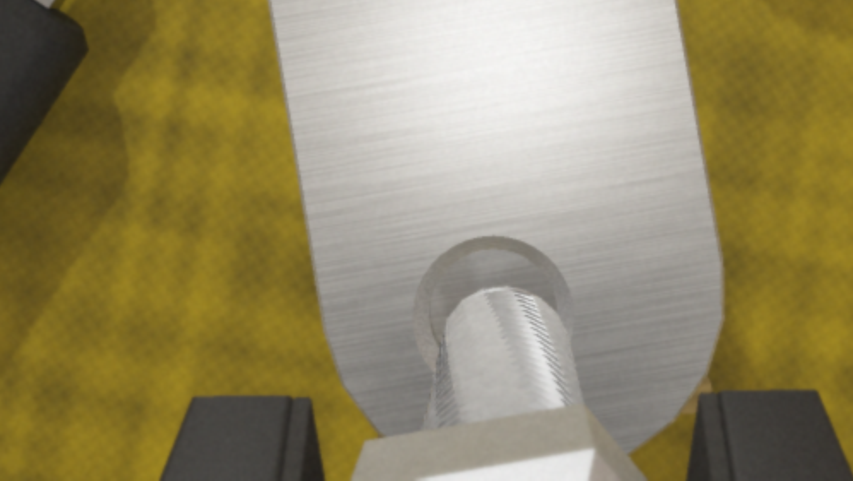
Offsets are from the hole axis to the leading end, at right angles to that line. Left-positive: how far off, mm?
-1.1 mm
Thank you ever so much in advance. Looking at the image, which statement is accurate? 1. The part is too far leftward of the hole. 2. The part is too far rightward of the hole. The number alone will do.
2
